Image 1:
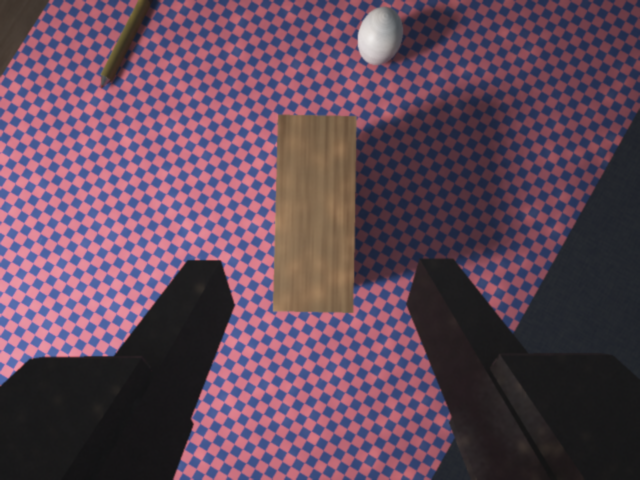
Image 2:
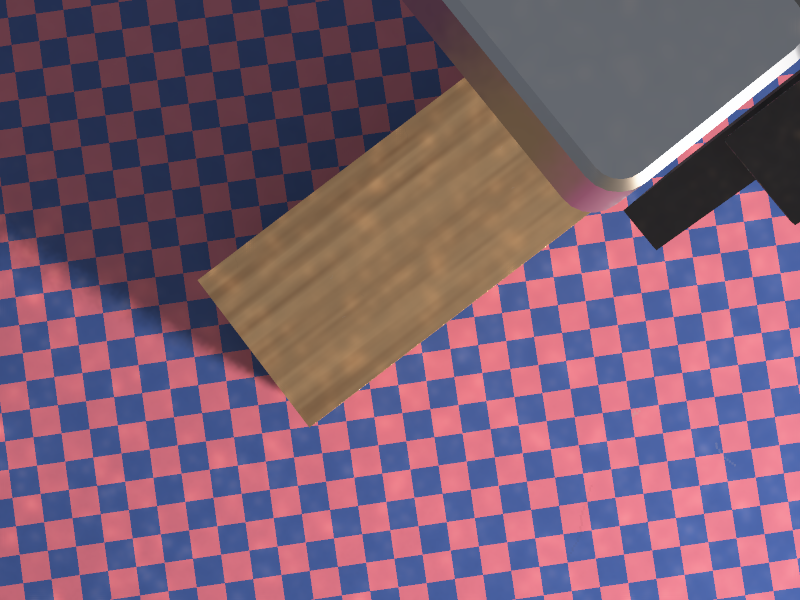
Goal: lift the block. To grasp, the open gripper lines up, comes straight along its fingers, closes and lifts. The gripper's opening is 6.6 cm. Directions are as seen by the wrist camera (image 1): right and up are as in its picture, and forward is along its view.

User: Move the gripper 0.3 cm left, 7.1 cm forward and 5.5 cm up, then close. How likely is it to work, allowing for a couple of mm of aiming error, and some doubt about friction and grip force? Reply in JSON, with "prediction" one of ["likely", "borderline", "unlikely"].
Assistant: {"prediction": "likely"}

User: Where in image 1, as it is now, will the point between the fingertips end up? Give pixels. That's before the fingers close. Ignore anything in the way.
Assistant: (315, 181)

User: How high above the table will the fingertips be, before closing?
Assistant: 6.5 cm

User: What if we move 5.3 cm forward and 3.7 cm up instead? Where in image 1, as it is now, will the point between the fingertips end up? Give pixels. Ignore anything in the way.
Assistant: (320, 202)

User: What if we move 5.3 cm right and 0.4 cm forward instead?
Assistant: (461, 280)
